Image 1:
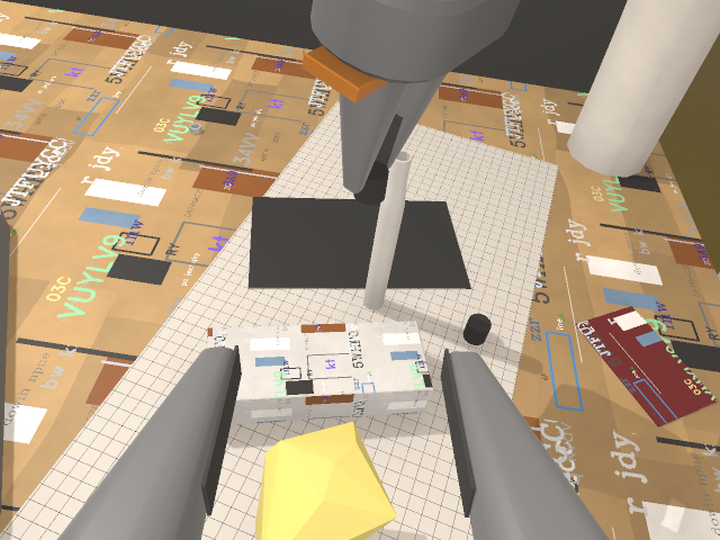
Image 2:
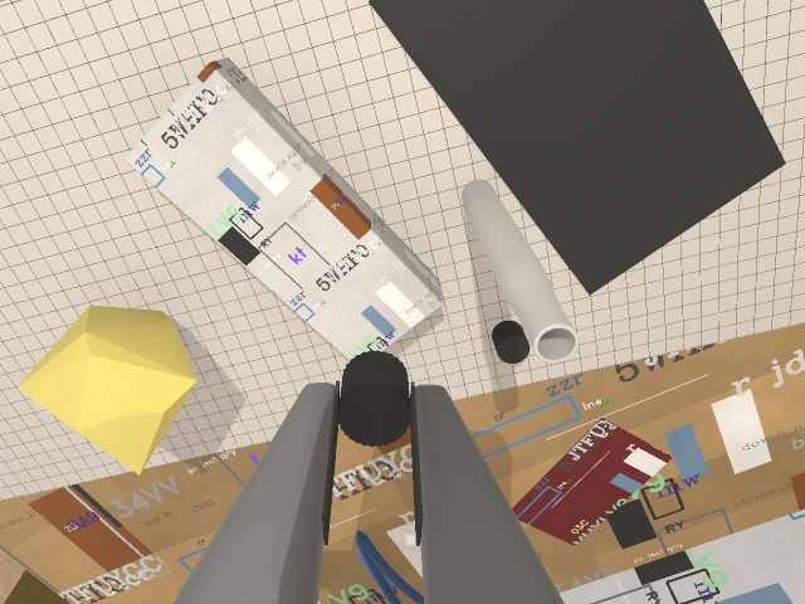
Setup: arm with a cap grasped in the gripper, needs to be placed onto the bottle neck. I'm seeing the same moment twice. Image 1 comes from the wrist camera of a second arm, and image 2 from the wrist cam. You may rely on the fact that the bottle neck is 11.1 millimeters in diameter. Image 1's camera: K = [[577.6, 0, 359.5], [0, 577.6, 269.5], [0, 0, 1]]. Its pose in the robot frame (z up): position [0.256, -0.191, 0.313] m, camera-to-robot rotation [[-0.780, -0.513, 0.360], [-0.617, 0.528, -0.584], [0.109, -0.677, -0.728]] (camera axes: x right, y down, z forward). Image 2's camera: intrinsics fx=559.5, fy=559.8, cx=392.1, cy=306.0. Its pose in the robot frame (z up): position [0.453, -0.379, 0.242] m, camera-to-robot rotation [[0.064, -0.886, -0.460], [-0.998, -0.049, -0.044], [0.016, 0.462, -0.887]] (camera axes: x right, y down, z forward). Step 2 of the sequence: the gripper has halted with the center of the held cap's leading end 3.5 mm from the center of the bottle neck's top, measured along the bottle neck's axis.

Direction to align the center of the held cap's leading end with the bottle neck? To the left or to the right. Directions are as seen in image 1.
right

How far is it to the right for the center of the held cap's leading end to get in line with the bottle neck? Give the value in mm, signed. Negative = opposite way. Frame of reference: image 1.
13.4

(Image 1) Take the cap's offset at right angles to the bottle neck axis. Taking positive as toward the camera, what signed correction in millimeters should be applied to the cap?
-42.5 mm

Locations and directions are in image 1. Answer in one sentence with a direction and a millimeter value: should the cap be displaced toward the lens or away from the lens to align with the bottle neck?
It should be displaced 42.5 mm away from the lens.

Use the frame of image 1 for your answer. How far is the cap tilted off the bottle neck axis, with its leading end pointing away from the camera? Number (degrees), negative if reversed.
-1

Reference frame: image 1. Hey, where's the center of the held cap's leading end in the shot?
[369, 195]

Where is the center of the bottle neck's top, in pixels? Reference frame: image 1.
[402, 155]

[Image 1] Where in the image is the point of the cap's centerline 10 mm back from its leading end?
[371, 178]

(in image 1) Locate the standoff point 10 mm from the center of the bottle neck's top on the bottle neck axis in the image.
[405, 140]

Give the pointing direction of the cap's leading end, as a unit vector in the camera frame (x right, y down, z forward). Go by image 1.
[-0.09, 0.69, 0.72]

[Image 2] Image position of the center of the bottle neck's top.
[556, 344]

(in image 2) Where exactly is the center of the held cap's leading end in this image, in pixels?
[375, 378]

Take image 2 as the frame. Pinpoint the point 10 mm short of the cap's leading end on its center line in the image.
[374, 403]

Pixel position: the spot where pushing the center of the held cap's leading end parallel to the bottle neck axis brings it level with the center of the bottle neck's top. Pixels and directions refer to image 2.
[375, 370]

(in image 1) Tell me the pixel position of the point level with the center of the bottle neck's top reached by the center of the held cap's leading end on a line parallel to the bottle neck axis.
[368, 200]
